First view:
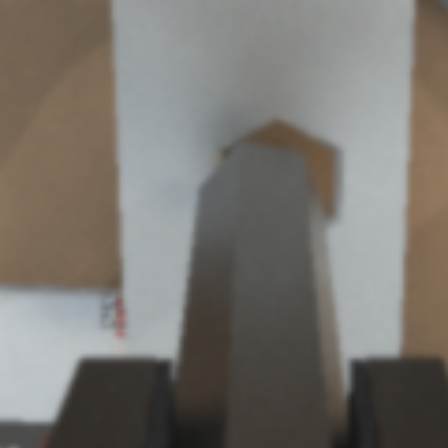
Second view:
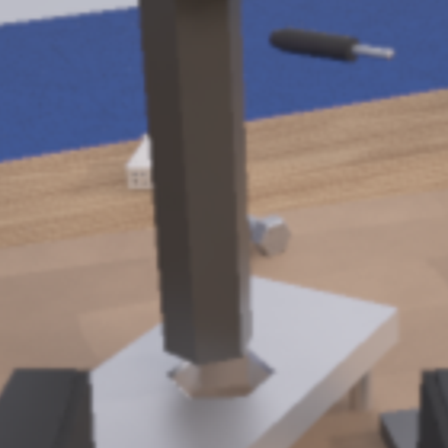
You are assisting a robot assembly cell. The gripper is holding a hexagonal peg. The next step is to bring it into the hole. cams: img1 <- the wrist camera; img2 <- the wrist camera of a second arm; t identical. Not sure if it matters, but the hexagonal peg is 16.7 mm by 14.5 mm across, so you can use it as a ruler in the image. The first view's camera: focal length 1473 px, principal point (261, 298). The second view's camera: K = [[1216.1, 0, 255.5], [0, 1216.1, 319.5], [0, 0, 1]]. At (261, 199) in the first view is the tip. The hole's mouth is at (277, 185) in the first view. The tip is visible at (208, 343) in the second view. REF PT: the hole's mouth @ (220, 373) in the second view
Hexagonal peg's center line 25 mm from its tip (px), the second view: (201, 215)
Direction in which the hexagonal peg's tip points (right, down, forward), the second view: [0.03, 0.89, 0.45]
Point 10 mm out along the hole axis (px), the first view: (277, 210)
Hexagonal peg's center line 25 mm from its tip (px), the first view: (261, 267)
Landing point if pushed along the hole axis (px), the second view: (210, 370)
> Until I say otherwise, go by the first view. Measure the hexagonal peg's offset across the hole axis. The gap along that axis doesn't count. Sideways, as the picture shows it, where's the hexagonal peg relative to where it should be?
Too far left
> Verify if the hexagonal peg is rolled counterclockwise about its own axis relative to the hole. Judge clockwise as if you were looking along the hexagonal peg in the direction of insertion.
Yes
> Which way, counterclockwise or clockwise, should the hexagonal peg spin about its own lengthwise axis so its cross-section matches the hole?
Clockwise
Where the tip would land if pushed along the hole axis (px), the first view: (261, 185)
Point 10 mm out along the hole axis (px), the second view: (217, 324)
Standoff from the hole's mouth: 6 mm
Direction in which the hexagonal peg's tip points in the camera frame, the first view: [0.00, -0.38, 0.93]
